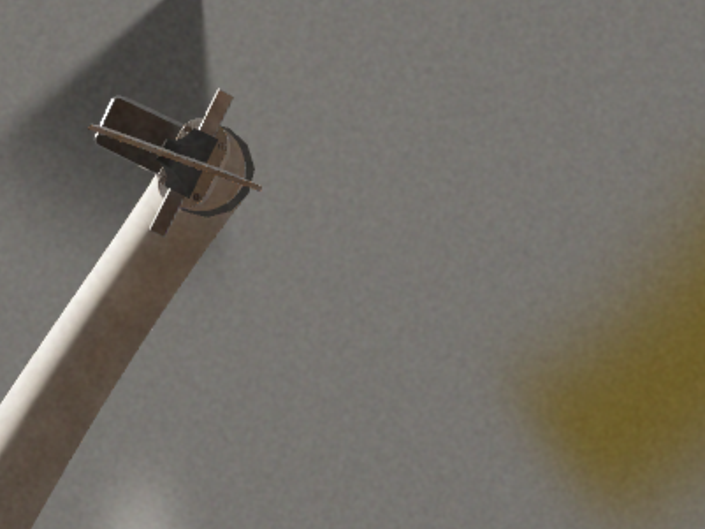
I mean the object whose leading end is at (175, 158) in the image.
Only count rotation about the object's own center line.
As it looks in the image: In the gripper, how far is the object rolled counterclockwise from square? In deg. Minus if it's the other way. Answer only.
6.5
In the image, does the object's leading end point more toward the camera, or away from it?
toward
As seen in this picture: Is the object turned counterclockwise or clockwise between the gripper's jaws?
counterclockwise
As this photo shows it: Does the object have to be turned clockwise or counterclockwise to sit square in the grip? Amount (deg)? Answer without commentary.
clockwise, 6.5°
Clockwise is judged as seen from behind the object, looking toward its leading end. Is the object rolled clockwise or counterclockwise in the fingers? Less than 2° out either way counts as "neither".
clockwise
